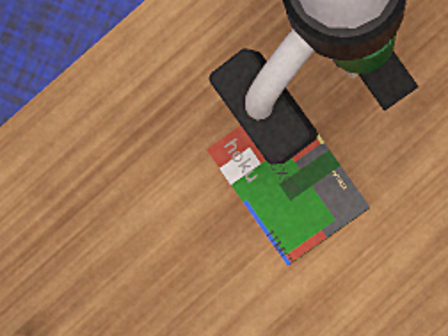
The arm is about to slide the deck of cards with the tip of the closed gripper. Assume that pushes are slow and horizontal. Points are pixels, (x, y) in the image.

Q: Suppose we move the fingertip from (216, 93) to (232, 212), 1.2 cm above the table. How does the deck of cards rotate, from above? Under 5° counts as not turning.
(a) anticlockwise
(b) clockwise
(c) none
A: a
